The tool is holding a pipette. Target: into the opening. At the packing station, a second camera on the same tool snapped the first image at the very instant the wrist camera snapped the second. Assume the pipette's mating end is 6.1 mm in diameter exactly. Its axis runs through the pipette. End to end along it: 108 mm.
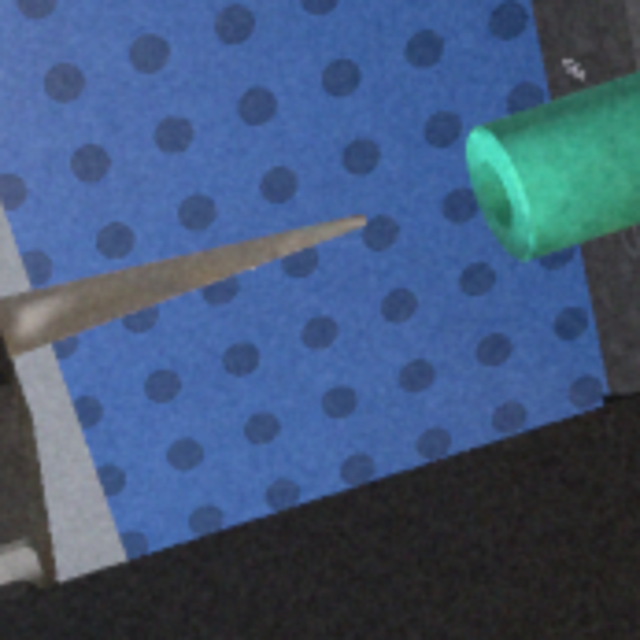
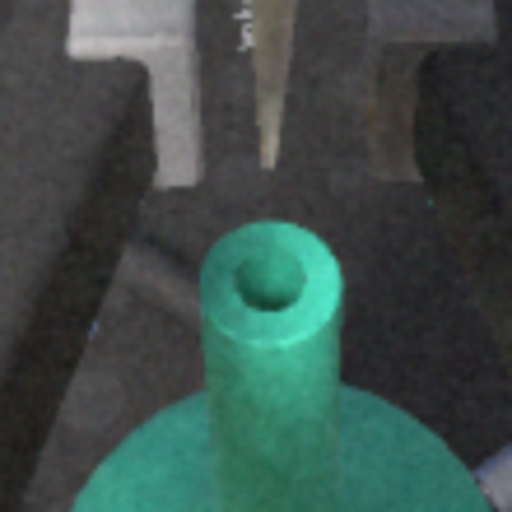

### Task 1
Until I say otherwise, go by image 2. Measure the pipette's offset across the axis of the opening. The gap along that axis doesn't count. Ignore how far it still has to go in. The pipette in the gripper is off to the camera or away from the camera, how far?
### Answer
Away from the camera, 4 mm.
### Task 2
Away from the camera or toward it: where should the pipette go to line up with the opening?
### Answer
Toward it
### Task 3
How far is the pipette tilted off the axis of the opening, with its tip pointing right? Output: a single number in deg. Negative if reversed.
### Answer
-2.0
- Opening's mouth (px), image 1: [496, 195]
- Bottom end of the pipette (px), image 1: [364, 219]
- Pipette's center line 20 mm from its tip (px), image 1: [169, 278]
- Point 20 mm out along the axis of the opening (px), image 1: [296, 263]
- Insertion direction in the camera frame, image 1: [0.95, -0.32, -0.01]
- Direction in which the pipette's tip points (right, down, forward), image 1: [0.96, -0.29, -0.01]
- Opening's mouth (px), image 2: [270, 279]
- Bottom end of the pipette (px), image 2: [269, 163]
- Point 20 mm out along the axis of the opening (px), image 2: [266, 147]
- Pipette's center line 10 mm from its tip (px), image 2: [270, 93]
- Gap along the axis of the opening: 0.012 m
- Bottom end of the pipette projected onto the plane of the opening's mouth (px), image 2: [271, 238]
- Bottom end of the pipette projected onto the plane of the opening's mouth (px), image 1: [477, 181]
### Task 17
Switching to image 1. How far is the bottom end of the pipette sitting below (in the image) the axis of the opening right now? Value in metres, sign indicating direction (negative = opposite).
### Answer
-0.002
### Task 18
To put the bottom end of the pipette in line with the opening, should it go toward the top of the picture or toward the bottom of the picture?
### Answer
Down
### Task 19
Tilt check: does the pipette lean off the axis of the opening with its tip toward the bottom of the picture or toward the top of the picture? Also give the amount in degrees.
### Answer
2.0° down
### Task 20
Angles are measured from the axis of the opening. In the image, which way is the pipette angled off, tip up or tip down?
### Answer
Tip down
